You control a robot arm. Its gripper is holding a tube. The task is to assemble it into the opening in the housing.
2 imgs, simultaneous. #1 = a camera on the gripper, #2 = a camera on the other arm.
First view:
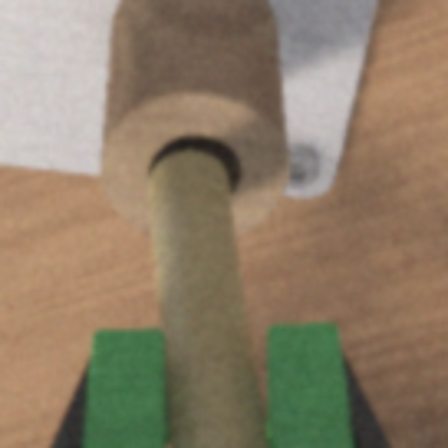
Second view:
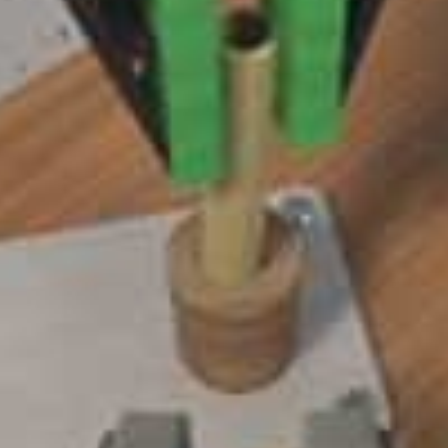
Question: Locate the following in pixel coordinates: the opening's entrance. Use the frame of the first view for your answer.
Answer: (195,172)

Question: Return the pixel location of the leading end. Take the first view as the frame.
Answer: (188,184)

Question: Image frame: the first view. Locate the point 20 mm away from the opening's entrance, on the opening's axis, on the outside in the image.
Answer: (196,299)

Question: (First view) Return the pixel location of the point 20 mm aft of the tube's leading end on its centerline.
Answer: (202,307)

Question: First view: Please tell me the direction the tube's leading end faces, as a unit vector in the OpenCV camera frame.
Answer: [-0.11, -0.50, 0.86]

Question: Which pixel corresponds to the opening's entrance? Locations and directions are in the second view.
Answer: (233,254)

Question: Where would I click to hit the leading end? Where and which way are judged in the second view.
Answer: (231,261)

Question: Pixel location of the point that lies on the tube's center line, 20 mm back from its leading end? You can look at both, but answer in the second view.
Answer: (235,178)

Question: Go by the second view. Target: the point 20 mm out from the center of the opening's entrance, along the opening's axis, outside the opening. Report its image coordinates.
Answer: (230,177)

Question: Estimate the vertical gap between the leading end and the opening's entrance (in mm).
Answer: 0.5

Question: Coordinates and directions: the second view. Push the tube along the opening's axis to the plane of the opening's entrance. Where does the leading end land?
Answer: (231,262)

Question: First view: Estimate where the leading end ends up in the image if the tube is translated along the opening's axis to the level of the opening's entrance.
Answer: (188,182)

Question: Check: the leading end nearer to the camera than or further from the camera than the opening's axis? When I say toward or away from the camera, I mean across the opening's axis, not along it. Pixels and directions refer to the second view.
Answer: Nearer

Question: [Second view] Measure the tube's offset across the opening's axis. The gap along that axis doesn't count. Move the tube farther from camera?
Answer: Yes

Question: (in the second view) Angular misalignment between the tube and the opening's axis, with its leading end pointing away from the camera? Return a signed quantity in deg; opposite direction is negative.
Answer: -3

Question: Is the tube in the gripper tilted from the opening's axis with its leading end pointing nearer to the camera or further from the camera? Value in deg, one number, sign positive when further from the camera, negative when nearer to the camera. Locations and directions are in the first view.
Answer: 2

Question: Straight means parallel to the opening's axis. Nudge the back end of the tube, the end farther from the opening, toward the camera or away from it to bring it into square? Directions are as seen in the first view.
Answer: Away from it
